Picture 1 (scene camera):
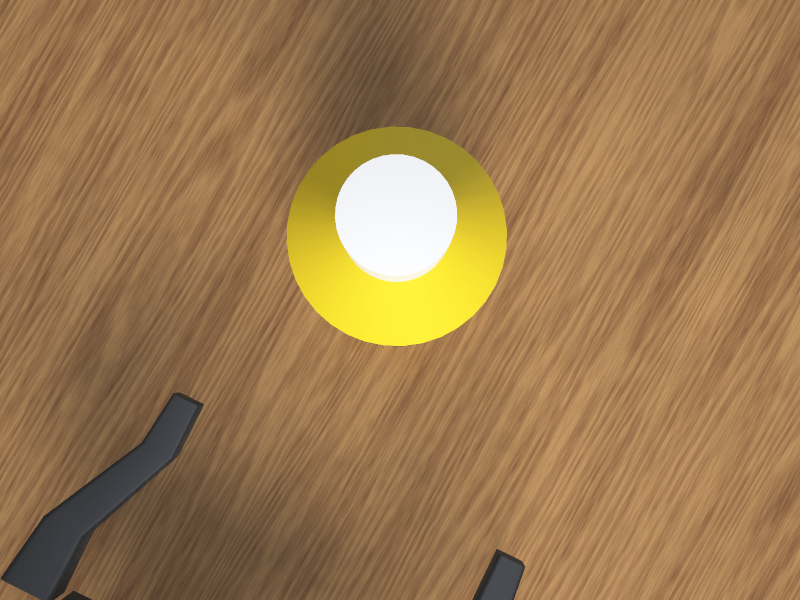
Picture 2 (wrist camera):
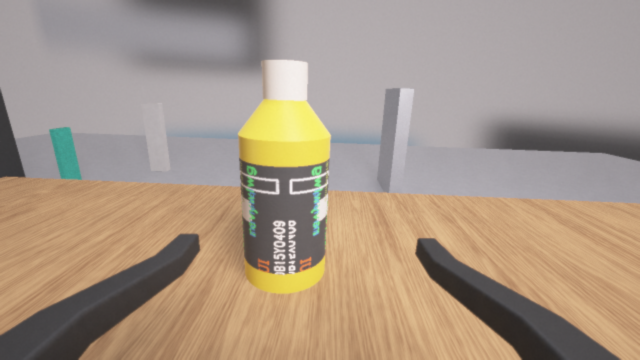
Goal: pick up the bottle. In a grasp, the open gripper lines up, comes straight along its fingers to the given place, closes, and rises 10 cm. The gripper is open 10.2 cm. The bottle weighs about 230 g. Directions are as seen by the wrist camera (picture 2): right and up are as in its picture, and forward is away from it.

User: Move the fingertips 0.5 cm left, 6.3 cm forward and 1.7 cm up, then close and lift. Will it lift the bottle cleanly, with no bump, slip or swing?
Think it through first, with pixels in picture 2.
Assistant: Open fingertips: (230, 197) and (378, 201)
Their height above the table: 5.8 cm
Way in: clear.
The fingers overlap it by 2.5 cm from their tips.
Width at the pads: 5.7 cm
Once gripped, the pads press on it about 15° from head-on.
Weight: about 230 g
Center of mass: (285, 193)
The pads can hold that.
Answer: Yes
